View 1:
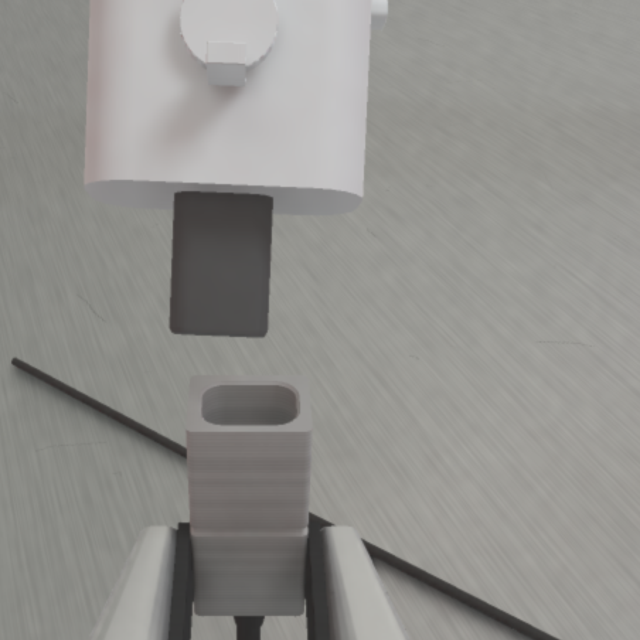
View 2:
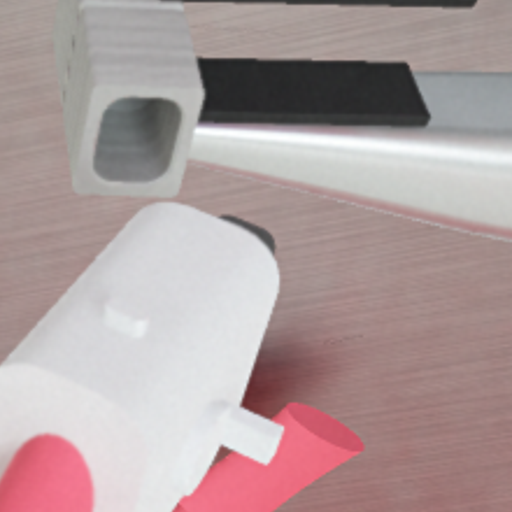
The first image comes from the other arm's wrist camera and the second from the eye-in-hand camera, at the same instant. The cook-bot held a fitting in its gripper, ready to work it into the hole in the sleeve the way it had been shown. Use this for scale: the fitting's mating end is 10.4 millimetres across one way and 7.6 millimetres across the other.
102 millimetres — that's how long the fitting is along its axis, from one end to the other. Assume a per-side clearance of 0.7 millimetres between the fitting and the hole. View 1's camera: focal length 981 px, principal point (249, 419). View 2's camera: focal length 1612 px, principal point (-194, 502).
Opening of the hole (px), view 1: (249, 402)
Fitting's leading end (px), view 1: (218, 334)
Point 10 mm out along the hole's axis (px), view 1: (249, 332)
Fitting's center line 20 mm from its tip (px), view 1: (226, 145)
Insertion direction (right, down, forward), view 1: [0.00, 0.82, 0.58]
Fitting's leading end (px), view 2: (237, 258)
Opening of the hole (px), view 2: (136, 142)
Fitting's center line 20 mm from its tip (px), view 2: (158, 357)
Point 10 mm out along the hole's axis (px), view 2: (147, 199)
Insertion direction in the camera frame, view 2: [0.02, -0.76, 0.65]
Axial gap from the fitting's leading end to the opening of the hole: 15.5 mm
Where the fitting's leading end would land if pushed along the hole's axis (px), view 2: (216, 169)
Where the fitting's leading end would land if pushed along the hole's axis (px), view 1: (221, 450)
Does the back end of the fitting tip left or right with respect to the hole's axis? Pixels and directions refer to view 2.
Left
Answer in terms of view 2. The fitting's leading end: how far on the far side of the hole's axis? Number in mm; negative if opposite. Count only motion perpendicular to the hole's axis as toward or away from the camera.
6.6
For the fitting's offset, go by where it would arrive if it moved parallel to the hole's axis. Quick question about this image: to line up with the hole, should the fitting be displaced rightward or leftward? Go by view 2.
It should be displaced leftward.
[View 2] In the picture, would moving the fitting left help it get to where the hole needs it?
Yes
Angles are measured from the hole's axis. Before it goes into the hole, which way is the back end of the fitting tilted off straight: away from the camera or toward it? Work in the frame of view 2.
The back end is tilted 15° toward the camera.
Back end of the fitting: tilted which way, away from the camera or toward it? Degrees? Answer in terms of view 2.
Toward the camera, 15°
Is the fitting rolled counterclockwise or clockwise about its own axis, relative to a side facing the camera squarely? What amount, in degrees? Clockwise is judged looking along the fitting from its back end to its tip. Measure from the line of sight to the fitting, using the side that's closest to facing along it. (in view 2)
17 deg counterclockwise
